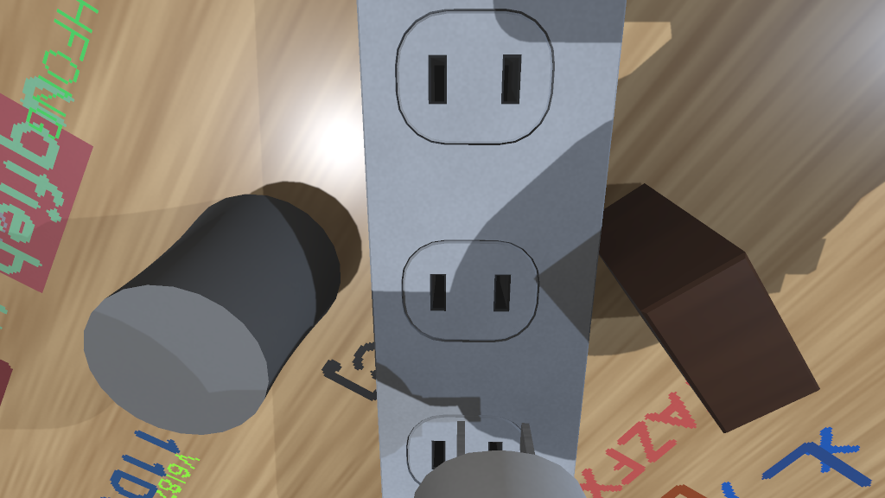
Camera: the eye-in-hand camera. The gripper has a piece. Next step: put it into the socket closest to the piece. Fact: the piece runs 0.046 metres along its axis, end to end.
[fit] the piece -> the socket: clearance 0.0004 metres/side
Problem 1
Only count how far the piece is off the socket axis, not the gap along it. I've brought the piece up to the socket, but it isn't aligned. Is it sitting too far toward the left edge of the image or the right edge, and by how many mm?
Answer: The right edge, 5.8 mm

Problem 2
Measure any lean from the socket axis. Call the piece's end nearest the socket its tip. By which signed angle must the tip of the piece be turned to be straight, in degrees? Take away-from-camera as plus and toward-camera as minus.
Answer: +3°

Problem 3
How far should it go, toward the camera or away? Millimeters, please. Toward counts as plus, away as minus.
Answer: -12.0 mm
